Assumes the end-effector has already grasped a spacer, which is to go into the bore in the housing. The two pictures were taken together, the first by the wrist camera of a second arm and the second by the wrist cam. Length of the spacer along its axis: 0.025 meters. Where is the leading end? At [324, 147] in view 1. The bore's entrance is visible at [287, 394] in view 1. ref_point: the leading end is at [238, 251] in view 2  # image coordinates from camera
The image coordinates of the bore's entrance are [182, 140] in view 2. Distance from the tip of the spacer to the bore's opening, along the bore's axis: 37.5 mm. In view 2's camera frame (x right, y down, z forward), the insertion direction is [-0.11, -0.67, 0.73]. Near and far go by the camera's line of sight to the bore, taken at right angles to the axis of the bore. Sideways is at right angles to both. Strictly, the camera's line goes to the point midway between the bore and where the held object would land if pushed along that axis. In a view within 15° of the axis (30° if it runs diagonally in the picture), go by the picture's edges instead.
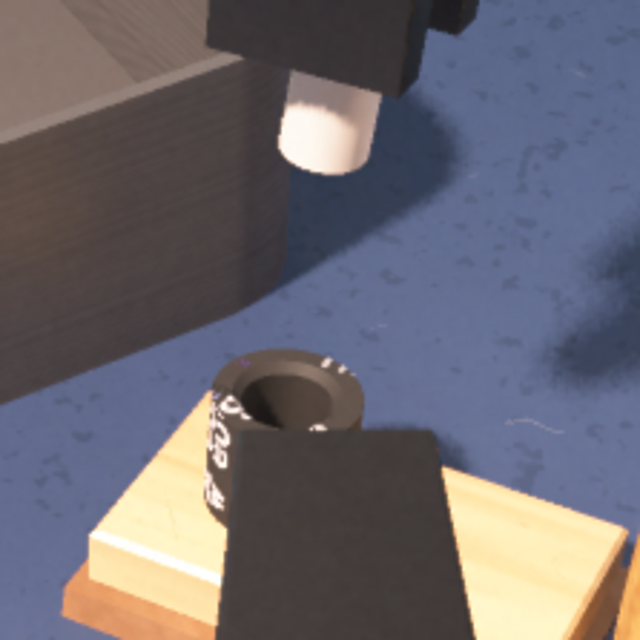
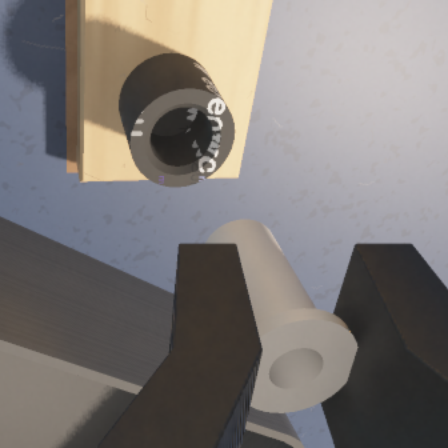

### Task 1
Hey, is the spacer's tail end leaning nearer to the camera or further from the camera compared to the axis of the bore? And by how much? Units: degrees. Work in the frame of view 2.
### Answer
Nearer, 3.9°

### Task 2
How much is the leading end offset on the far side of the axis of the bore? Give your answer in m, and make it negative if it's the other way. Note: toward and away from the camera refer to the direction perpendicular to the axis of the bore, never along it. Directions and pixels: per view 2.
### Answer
-0.001

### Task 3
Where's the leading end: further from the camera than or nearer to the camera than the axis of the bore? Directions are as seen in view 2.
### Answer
Nearer

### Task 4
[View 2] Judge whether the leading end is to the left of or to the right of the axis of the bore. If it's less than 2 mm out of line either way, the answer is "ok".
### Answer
ok

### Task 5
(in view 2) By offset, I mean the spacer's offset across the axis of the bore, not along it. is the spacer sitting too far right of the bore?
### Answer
yes

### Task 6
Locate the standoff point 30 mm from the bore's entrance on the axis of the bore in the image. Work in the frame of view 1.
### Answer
[308, 197]

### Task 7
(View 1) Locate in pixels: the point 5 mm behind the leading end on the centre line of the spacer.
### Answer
[331, 111]

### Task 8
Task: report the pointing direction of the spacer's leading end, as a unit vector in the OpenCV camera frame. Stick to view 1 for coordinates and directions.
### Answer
[-0.09, 0.68, 0.73]

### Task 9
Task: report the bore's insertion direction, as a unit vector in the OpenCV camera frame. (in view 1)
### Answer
[-0.02, 0.70, 0.71]

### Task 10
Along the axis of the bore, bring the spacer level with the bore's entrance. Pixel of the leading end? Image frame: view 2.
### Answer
[185, 133]

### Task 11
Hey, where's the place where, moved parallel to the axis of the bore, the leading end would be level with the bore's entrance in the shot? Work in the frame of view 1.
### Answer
[296, 399]
